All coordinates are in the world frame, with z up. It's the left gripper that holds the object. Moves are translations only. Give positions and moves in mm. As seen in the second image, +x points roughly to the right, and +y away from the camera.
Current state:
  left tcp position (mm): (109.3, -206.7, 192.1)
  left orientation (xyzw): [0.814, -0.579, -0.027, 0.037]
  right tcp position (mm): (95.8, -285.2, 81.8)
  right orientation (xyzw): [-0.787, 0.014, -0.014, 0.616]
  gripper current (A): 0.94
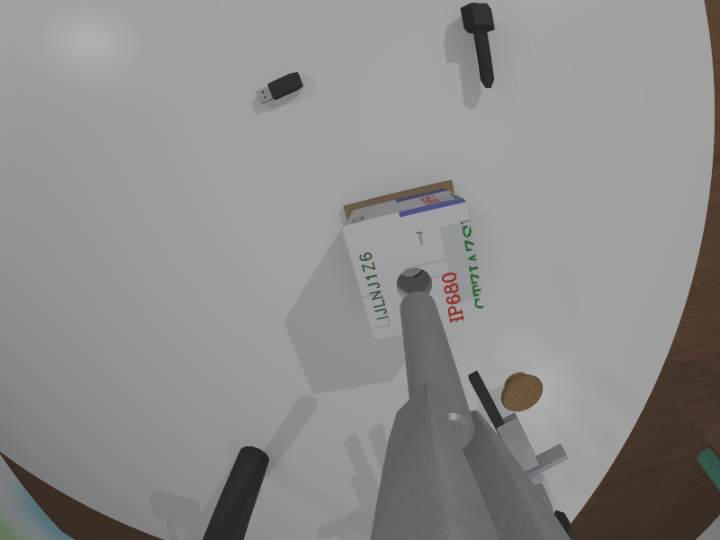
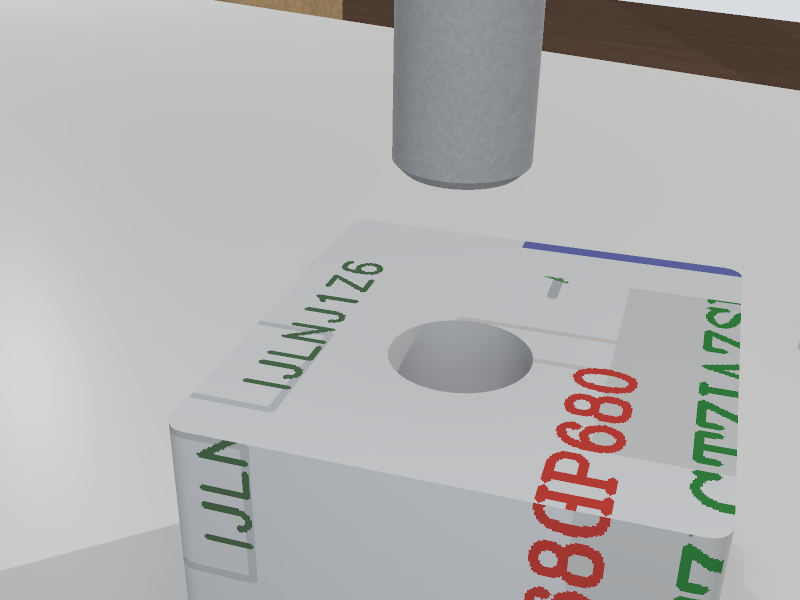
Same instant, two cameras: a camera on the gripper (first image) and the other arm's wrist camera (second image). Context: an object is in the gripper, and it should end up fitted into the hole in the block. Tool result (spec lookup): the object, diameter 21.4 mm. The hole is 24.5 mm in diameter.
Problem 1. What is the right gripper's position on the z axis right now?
81.8
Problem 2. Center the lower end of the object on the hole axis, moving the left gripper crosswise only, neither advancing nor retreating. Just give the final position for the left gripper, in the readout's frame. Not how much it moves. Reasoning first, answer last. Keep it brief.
Now at (109.3, -206.7, 192.1)
Move by (1.2, 0.6, 0.0)
x: 109.3 + 1.2 = 110.5
y: -206.7 + 0.6 = -206.1
z: 192.1 + 0.0 = 192.1
So: (110.5, -206.1, 192.1)
